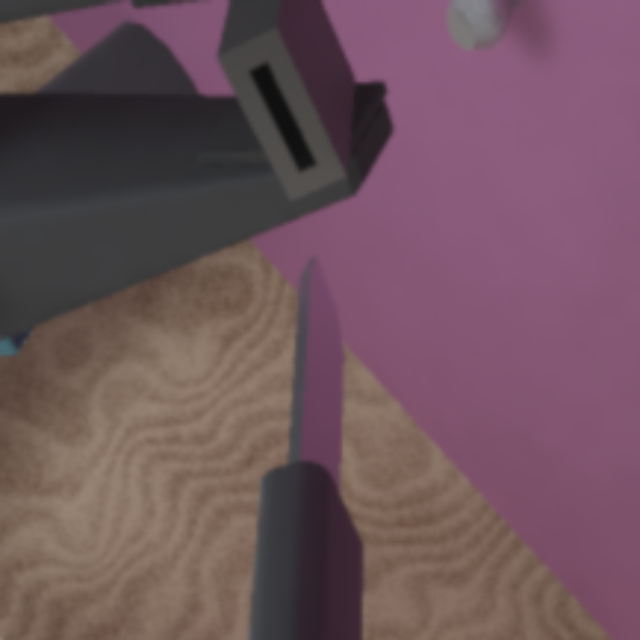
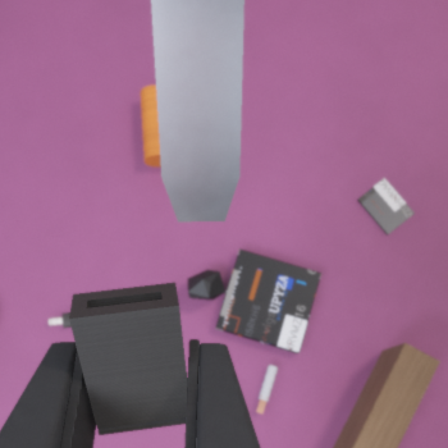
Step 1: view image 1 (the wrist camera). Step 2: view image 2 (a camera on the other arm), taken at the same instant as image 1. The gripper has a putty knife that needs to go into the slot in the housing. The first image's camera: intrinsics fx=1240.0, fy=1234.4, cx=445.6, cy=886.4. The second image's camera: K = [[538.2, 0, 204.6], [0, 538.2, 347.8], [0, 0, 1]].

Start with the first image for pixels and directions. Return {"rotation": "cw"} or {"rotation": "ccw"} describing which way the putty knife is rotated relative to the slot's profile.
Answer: {"rotation": "cw"}
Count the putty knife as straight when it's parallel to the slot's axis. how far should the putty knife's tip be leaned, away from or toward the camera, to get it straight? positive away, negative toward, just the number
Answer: +2°
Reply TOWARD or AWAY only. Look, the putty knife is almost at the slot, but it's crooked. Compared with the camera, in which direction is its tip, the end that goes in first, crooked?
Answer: TOWARD
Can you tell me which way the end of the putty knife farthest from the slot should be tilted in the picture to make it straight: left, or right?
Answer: Left
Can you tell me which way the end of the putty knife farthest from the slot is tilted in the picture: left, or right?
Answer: Right
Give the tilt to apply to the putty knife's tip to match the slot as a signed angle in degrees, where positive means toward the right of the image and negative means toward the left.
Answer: +2°
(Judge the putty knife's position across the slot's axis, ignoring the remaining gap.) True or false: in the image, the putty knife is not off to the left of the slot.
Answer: True
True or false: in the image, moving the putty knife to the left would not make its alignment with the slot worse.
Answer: True
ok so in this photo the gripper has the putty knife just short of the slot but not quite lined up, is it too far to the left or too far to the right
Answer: too far to the right
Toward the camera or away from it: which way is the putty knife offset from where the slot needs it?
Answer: Away
